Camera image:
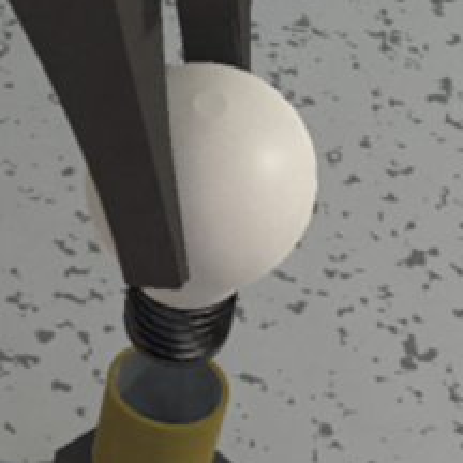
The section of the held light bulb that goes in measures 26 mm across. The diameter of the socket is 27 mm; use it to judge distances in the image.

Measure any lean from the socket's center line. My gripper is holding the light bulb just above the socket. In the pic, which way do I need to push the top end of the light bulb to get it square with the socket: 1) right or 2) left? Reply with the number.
1

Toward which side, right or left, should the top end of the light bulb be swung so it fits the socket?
right

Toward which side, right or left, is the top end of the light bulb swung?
left

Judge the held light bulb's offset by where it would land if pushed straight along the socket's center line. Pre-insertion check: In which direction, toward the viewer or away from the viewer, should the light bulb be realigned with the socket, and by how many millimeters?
Away from the viewer, 1.3 mm

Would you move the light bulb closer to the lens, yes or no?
No

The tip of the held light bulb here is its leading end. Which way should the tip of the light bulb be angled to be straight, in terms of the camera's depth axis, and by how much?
Toward the camera, 13.2°

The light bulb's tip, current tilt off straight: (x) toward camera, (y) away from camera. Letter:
y

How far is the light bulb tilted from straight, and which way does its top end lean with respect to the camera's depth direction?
13.2 degrees, top end toward the camera

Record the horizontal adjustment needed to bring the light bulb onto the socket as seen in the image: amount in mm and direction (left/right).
1.4 mm right

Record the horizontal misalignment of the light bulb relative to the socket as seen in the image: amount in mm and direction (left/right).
1.4 mm left

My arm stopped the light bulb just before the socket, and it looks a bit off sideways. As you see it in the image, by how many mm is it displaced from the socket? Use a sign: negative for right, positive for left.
+1.4 mm
